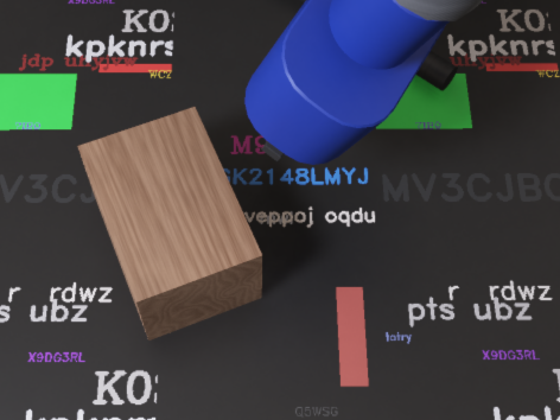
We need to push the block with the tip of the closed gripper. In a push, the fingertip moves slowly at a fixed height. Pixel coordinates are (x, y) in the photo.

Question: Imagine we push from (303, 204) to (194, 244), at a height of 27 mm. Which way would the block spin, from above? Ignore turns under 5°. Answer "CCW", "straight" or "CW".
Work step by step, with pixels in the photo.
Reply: In the photo, it goes mostly left.
The center of mass is at (171, 223).
The push's line passes below the center of mass.
Pushing left, below the center of mass, turns it clockwise.
Answer: CW
